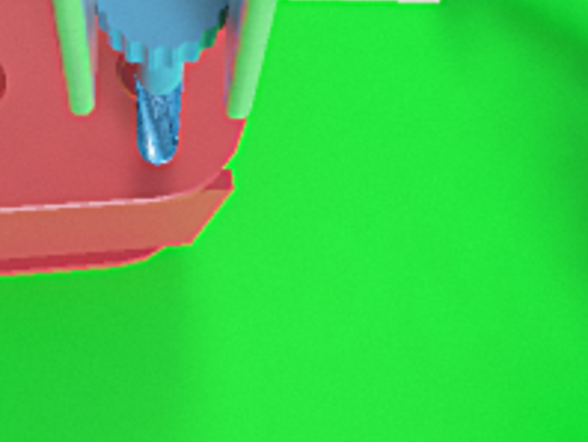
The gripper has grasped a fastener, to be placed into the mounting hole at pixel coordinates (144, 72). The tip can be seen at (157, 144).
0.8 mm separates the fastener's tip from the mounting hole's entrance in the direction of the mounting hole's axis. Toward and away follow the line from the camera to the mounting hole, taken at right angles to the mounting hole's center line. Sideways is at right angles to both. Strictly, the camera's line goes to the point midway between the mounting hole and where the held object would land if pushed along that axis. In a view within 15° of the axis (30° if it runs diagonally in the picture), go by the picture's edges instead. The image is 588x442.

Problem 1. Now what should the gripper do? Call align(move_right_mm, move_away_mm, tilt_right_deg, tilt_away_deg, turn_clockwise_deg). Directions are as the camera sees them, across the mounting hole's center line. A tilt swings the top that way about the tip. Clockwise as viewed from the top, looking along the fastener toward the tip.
align(-6.1, 9.0, 10, 9, 0)
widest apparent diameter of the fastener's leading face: 40 px
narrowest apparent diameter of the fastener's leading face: 40 px
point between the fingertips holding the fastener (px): (161, 12)
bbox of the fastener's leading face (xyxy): [137, 124, 177, 164]
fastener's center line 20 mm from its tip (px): (159, 81)
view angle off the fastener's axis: 21°
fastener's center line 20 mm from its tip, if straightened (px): (194, 74)
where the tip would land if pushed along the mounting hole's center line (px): (155, 146)
